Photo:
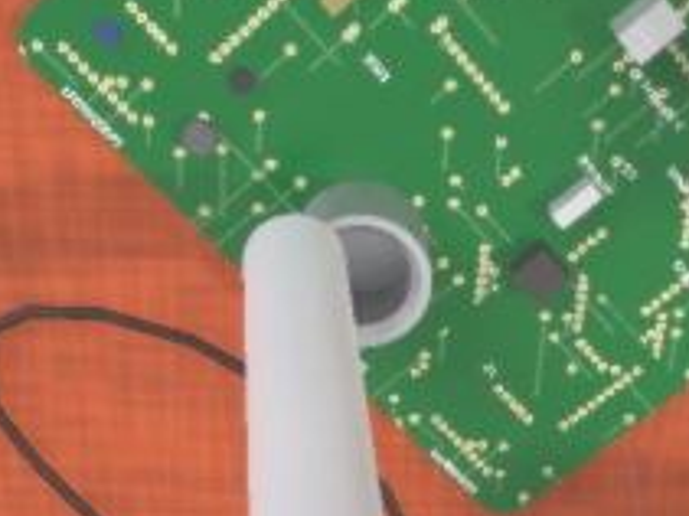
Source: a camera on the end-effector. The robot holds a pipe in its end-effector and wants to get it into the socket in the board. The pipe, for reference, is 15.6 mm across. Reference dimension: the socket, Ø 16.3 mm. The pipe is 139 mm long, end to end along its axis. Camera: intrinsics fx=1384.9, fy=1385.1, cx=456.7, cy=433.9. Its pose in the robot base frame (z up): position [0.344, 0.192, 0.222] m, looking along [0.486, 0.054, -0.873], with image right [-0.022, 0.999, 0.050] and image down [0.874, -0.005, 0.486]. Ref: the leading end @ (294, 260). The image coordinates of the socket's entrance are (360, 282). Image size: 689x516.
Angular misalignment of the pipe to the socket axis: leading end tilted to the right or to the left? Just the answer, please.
Left
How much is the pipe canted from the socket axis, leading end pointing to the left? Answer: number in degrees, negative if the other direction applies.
6
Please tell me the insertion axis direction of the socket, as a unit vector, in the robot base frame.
[0.00, 0.00, -1.00]
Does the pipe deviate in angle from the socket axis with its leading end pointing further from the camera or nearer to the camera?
Nearer
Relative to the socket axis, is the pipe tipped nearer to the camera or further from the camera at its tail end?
Further
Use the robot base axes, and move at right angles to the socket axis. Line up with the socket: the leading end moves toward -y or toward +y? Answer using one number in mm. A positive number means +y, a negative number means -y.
10.2
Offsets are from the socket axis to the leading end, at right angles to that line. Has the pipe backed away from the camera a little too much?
No
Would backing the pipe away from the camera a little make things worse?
No
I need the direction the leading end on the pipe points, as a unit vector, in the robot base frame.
[-0.10, -0.09, -0.99]
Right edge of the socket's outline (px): (411, 287)
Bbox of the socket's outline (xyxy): [309, 234, 411, 329]
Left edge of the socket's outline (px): (308, 278)
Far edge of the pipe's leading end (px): (290, 304)
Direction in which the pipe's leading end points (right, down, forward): [-0.14, -0.57, 0.81]
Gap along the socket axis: 1.2 mm
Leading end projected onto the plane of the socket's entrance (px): (294, 257)
